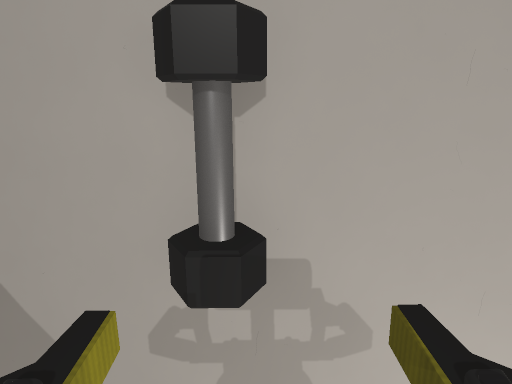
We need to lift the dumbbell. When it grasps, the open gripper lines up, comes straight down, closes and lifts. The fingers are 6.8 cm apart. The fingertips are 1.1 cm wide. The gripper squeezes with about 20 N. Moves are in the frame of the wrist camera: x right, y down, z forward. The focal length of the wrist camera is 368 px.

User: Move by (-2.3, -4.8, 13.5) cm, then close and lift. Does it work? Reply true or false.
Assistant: false

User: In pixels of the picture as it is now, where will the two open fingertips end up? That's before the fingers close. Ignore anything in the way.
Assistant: (162, 169) and (273, 167)

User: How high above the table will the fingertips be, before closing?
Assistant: 4.1 cm

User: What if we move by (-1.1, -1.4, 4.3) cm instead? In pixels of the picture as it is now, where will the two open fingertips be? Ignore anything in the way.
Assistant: (132, 248) and (317, 245)

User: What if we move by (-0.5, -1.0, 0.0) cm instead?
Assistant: (97, 290) and (369, 285)

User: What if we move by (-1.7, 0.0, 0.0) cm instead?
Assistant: (50, 329) and (322, 324)

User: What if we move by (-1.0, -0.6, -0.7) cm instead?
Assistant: (62, 315) and (355, 309)

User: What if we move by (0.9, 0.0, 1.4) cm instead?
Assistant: (168, 312) and (405, 307)
